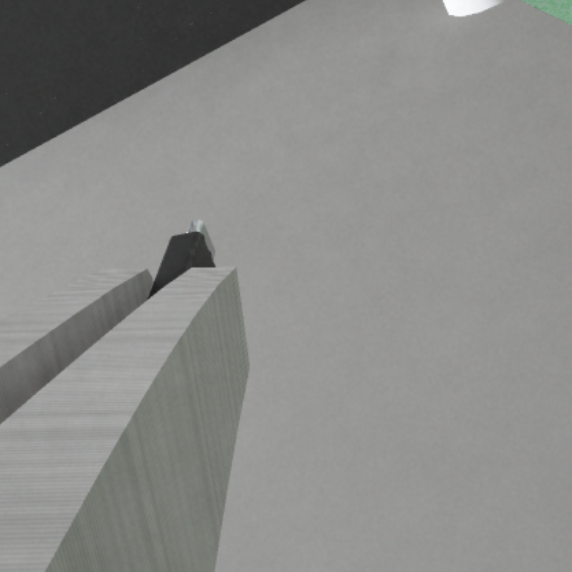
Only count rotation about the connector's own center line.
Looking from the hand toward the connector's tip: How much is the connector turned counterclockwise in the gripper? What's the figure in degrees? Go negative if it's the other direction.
9
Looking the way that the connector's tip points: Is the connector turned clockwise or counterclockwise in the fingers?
counterclockwise
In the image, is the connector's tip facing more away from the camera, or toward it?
away
